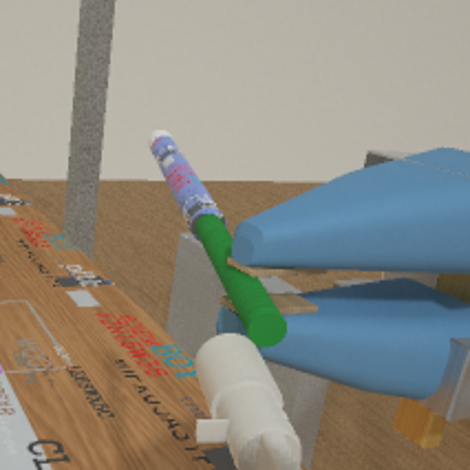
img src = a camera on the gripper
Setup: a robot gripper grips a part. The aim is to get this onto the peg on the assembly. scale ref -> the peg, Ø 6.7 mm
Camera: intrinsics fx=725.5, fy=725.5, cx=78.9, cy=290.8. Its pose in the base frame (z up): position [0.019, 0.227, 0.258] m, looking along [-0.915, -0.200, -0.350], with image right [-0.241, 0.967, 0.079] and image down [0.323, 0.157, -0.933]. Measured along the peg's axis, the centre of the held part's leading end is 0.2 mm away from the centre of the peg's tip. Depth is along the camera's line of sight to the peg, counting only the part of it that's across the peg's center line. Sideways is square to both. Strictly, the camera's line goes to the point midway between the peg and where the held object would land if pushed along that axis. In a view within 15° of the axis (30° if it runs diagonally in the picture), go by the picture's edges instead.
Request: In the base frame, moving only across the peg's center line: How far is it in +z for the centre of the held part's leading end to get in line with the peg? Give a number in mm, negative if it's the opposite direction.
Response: 6.4
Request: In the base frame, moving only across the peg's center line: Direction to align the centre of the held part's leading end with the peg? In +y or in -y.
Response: +y
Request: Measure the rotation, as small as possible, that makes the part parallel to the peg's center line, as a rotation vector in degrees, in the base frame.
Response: [0, 0, -1]
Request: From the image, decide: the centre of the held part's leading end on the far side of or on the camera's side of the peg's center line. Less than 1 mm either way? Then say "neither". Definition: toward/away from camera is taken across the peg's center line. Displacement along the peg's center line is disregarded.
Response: far side
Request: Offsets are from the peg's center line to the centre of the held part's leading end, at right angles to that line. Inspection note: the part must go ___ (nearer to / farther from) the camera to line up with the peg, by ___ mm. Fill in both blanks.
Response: Nearer to, 2.2 mm
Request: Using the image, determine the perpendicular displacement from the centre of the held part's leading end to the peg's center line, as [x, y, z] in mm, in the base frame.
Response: [-1.3, 5.9, 6.4]
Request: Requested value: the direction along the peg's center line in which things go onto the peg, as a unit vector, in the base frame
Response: [-0.96, -0.26, 0.04]
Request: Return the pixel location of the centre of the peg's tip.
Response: [267, 329]
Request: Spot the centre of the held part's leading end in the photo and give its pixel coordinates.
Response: [226, 361]
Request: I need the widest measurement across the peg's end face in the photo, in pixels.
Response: 40 px
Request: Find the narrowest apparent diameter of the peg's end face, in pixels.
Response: 34 px
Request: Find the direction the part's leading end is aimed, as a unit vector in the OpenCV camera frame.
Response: [-0.03, -0.39, 0.92]
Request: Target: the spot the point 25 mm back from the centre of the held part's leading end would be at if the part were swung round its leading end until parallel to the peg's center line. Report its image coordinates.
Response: [262, 446]
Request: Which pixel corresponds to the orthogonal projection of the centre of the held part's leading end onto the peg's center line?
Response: [268, 330]
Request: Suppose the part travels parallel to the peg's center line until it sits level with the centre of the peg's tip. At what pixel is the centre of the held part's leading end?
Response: [226, 360]
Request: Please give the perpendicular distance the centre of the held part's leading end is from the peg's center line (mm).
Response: 8.9 mm
